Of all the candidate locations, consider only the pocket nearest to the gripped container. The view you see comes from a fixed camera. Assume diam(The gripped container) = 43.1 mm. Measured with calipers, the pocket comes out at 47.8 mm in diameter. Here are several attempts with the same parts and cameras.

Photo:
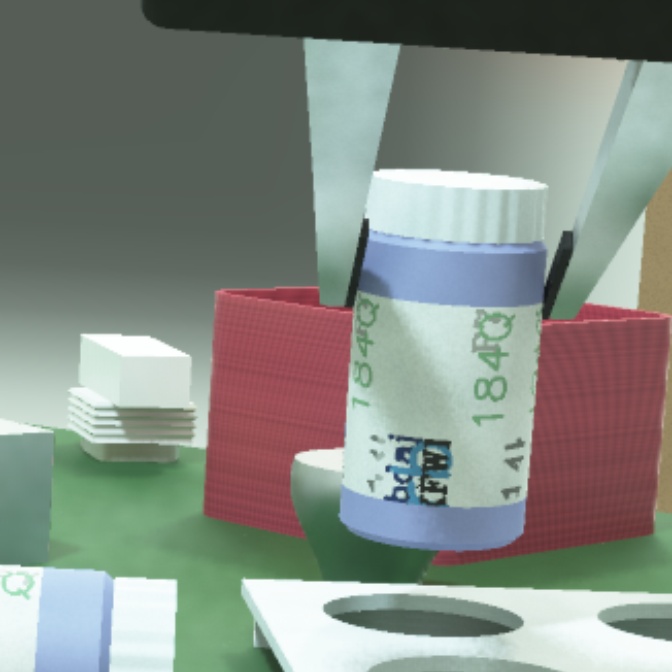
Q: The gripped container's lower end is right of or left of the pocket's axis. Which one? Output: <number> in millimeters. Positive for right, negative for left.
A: 0.4

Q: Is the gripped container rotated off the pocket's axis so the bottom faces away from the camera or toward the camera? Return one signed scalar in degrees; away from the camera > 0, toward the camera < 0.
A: 2.2
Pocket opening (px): [423, 614]
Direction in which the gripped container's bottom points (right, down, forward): [-0.07, 0.97, 0.22]

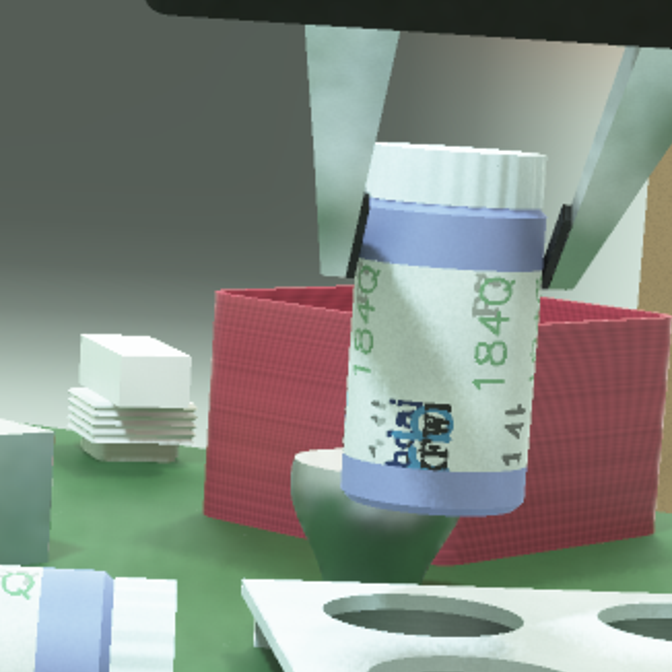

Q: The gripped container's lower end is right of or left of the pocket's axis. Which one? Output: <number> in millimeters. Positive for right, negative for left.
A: 0.0

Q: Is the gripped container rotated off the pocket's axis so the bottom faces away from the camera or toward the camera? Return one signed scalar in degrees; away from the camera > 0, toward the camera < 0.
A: -0.6
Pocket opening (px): [423, 614]
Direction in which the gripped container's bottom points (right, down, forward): [-0.07, 0.98, 0.17]

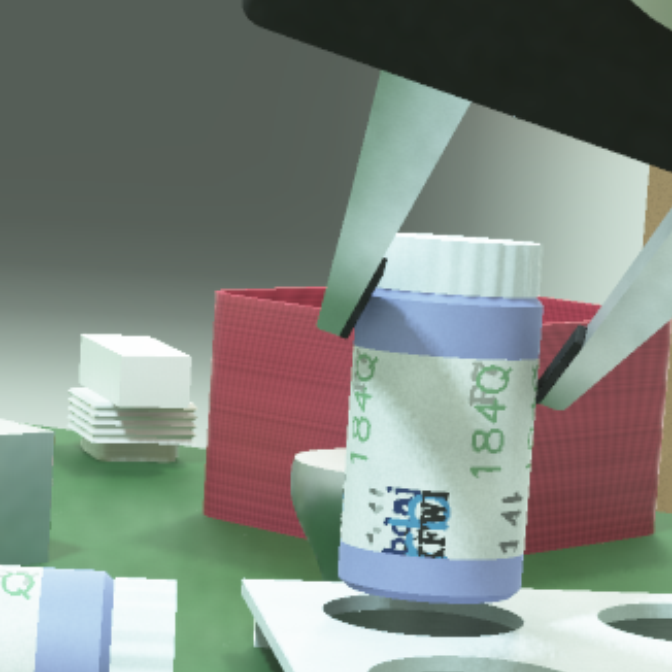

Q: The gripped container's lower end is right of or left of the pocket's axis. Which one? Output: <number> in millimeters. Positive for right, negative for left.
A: 0.8

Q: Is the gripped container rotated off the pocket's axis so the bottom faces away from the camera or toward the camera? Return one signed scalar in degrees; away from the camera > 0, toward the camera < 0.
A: -2.4
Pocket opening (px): [423, 614]
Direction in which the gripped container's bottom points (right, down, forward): [-0.07, 0.99, 0.14]
